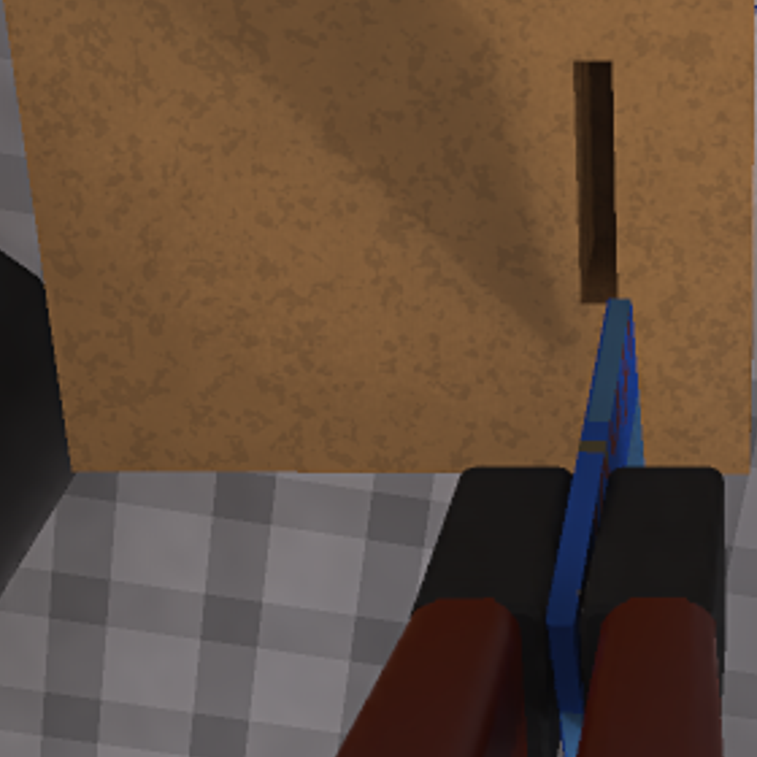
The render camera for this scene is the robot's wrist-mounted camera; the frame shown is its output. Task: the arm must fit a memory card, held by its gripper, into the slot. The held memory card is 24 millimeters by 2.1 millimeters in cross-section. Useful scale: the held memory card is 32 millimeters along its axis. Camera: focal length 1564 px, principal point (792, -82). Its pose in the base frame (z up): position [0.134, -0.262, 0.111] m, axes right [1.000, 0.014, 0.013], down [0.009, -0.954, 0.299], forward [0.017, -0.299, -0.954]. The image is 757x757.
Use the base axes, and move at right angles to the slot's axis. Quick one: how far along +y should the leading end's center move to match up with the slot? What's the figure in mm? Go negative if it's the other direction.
16.1

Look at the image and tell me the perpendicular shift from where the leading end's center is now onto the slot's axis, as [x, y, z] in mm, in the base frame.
[-3.6, 16.1, 0.0]

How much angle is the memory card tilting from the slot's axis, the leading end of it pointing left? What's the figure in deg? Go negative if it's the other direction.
0

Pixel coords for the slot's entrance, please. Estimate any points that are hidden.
(595, 186)

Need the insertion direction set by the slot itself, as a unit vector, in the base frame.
[0.00, 0.00, -1.00]

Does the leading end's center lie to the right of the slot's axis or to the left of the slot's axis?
Right

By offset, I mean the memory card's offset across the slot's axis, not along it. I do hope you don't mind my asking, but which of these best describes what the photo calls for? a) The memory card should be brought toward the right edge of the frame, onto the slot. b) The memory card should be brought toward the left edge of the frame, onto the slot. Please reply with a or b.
b

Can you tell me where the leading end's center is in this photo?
(628, 393)

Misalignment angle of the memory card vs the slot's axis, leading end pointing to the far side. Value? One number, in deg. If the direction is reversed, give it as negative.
-14

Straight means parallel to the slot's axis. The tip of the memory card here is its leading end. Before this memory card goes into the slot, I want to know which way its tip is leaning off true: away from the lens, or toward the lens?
Toward the lens

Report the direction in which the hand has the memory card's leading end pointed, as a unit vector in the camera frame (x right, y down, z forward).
[0.04, -0.51, 0.86]

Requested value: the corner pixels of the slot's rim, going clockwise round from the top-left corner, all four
(572, 61), (612, 61), (617, 304), (580, 304)

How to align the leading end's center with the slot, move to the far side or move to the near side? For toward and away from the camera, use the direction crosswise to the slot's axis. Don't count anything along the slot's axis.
Near side

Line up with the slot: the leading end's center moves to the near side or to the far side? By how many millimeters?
Near side, 15.2 mm

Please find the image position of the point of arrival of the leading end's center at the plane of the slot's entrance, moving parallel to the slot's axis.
(636, 335)
